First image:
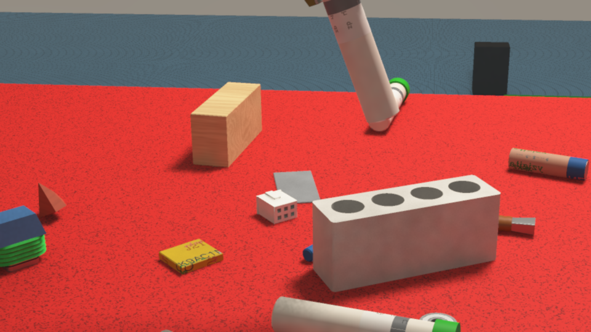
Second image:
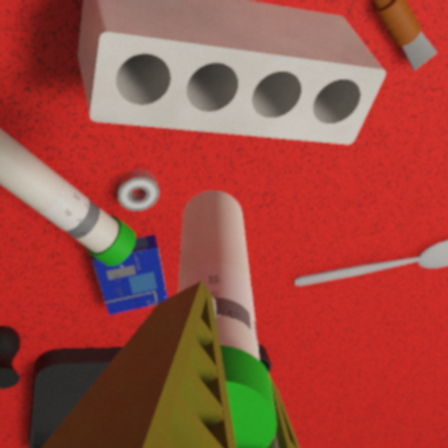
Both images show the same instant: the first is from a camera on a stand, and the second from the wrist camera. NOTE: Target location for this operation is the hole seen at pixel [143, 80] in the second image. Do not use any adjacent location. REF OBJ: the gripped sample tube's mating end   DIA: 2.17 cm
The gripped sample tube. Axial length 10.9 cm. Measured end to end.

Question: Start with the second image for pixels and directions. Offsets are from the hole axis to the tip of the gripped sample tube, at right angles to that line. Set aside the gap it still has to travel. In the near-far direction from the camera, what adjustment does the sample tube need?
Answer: Move it nearer the camera.

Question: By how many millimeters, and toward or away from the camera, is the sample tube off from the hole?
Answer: 21.7 mm away from the camera.

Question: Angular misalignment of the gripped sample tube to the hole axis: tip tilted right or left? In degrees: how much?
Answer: Right, 8 deg

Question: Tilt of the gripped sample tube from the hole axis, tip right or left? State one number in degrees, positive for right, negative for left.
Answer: 8

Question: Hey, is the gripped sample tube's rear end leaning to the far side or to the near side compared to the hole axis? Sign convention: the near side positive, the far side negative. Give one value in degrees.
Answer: 20

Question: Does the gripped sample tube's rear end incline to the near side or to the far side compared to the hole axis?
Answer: Near side
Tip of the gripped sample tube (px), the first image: [383, 117]
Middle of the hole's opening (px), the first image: [347, 206]
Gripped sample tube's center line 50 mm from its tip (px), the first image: [356, 43]
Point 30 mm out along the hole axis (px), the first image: [348, 164]
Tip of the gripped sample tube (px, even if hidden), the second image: [212, 217]
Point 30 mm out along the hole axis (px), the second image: [156, 122]
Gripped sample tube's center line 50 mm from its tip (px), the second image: [214, 288]
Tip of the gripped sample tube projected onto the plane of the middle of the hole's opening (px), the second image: [177, 117]
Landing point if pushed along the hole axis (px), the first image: [381, 210]
